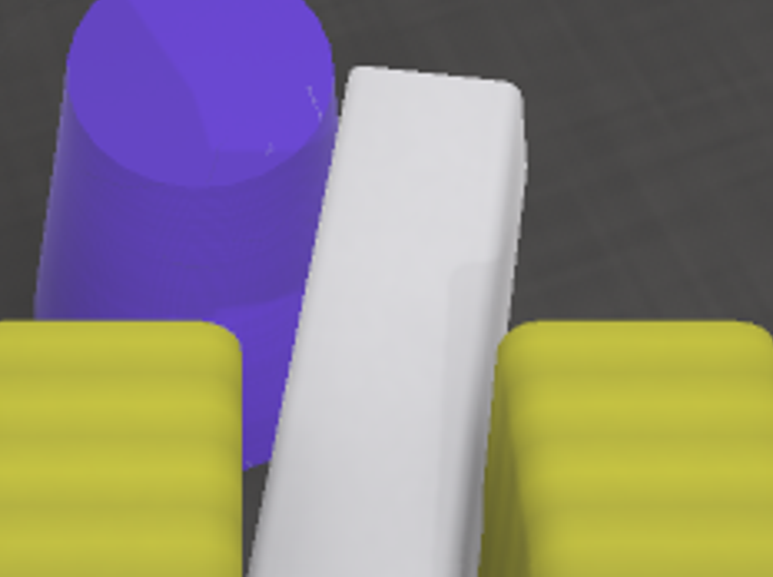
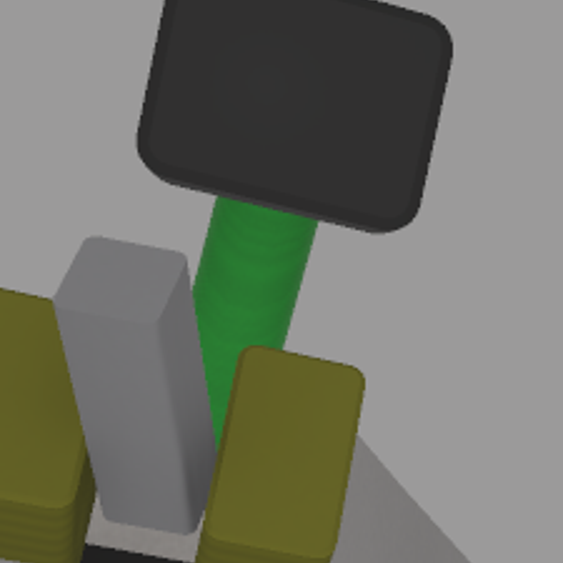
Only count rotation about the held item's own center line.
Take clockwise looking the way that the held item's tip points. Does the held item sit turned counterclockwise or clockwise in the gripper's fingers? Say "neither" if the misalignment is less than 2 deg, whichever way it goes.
Counterclockwise
